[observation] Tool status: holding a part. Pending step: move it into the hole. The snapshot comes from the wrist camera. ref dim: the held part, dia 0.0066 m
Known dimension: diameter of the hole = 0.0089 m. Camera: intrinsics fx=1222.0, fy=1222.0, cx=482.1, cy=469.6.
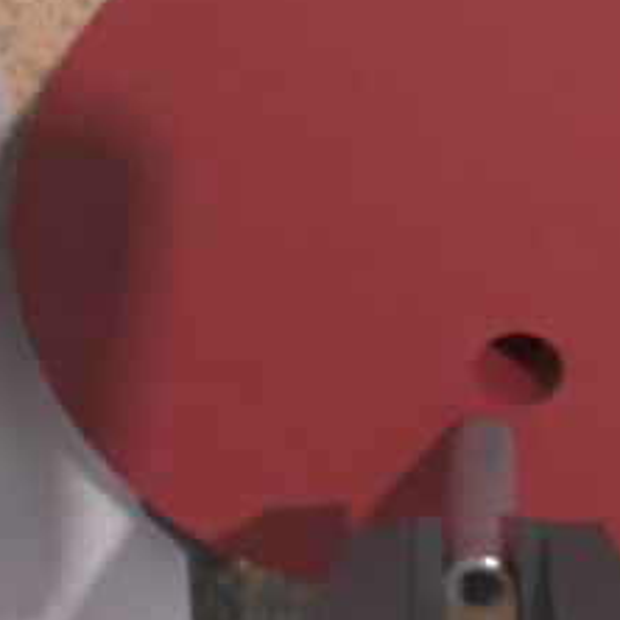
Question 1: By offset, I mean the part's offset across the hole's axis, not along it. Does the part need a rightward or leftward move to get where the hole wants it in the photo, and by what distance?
Rightward, 4 mm
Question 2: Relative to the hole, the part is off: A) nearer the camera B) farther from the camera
B
